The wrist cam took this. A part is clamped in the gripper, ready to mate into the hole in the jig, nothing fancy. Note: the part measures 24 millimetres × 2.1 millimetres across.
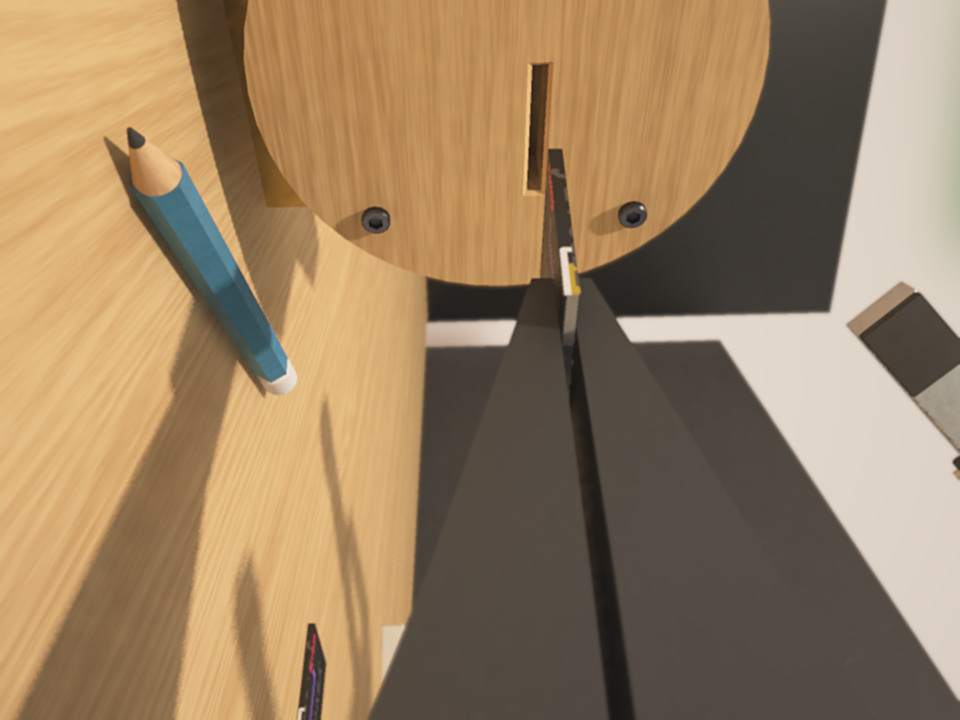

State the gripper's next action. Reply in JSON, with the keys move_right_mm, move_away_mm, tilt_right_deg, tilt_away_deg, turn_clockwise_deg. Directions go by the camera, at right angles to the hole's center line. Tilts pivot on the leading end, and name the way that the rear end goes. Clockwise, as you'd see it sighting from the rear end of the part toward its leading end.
{"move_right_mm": 0.0, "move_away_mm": 0.0, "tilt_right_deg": 2, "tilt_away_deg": 0, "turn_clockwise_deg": 0}
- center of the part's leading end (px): (550, 215)
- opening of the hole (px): (537, 133)
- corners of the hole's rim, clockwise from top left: (532, 66), (549, 66), (541, 192), (526, 192)
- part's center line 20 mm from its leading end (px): (558, 302)
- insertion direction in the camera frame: [-0.04, -0.71, 0.71]
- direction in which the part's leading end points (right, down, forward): [0.00, -0.71, 0.71]
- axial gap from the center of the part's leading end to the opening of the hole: 24.2 mm
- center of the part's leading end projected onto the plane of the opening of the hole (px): (537, 132)
